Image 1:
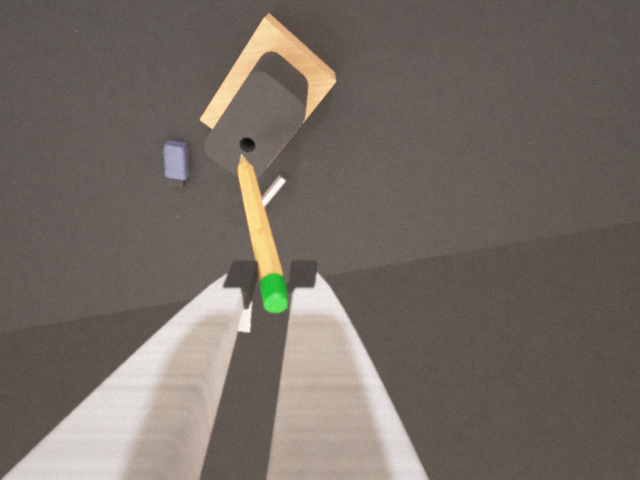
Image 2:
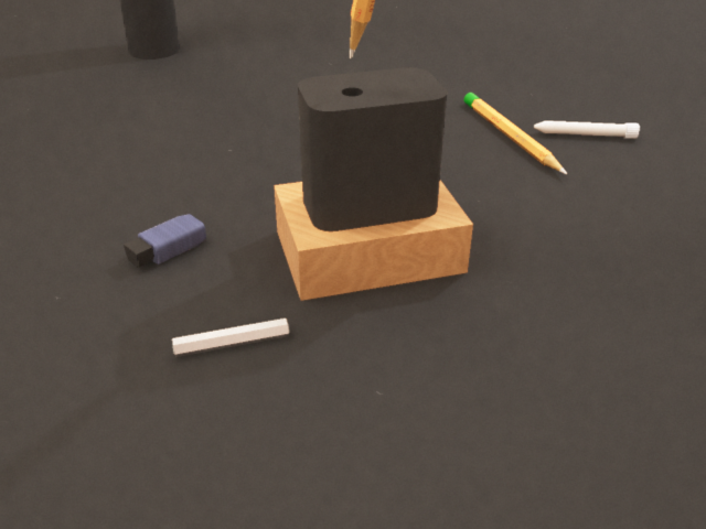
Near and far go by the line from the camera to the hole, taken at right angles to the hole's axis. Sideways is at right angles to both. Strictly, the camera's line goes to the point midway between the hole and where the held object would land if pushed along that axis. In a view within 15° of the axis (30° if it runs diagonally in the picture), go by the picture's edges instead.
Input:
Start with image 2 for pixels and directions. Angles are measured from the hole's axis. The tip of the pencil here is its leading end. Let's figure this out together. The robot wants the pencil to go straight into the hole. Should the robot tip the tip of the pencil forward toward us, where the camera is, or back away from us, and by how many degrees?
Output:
Forward toward us, 9 degrees.
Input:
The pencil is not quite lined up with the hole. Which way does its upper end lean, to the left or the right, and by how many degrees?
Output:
To the right, 12°
